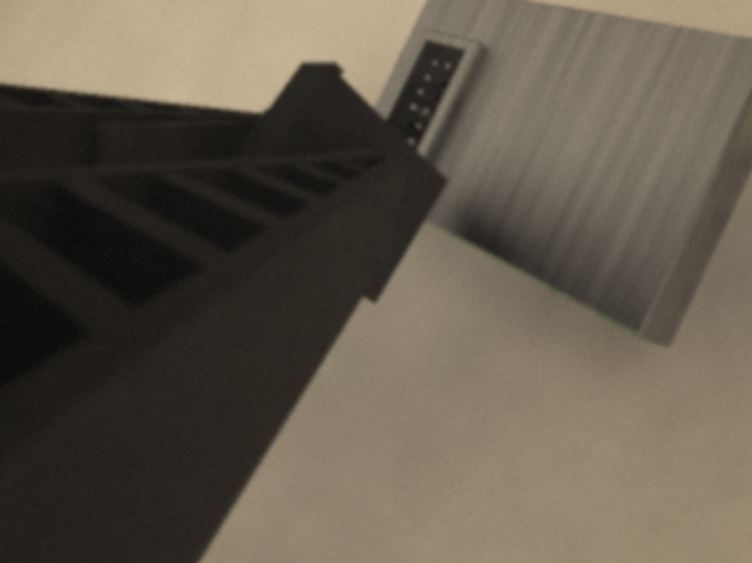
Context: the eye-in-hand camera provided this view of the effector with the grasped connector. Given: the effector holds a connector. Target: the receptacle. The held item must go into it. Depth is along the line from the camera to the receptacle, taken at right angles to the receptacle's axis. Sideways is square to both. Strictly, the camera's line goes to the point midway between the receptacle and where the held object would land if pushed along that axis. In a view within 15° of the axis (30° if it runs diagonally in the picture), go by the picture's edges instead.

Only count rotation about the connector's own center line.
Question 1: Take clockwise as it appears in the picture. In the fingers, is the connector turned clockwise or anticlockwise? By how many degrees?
6 degrees clockwise

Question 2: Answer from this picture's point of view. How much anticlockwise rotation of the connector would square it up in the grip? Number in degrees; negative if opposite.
+6

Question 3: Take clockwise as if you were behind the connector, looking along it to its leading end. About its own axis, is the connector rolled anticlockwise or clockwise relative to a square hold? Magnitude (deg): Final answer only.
6 degrees clockwise

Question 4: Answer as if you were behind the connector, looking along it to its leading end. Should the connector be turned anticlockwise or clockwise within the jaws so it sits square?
anticlockwise
